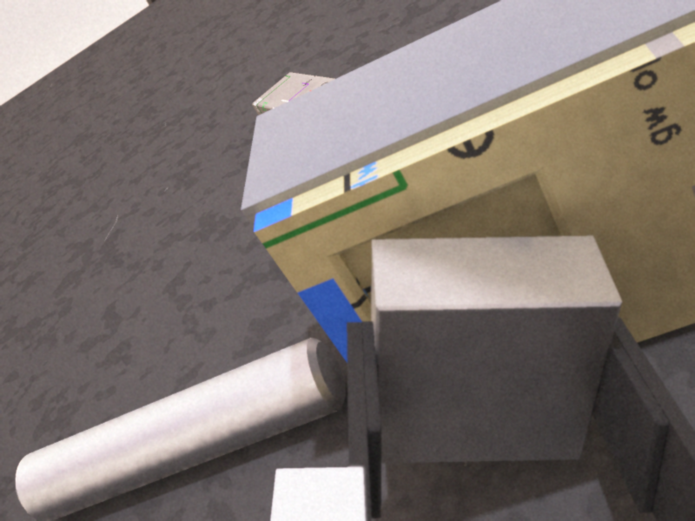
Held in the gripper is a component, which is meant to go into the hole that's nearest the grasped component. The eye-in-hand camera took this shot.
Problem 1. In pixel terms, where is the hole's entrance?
(473, 293)
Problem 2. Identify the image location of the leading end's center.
(473, 318)
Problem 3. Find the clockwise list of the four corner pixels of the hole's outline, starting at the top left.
(338, 259), (537, 178), (598, 325), (421, 387)
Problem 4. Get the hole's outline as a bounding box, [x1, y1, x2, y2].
[338, 178, 598, 387]
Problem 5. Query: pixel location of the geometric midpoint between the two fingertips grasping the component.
(480, 358)
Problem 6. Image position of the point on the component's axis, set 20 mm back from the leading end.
(486, 383)
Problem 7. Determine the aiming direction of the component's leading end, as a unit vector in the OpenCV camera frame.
[-0.02, -0.61, 0.79]
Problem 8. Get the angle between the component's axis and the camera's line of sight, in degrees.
43 degrees
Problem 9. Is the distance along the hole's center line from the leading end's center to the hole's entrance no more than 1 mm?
No
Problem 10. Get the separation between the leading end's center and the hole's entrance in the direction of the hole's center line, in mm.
8.2 mm
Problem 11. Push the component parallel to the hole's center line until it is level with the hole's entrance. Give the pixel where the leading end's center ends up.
(468, 295)
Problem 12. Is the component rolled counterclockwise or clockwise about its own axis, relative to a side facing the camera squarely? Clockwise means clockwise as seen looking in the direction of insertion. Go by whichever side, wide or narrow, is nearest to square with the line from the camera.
Clockwise
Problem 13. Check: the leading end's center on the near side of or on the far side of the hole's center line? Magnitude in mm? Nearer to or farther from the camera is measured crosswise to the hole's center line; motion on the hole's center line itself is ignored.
Far side, 0.1 mm
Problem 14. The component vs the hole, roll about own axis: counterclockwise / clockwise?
Clockwise
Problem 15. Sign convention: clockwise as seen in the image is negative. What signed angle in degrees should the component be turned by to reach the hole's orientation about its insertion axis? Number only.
26
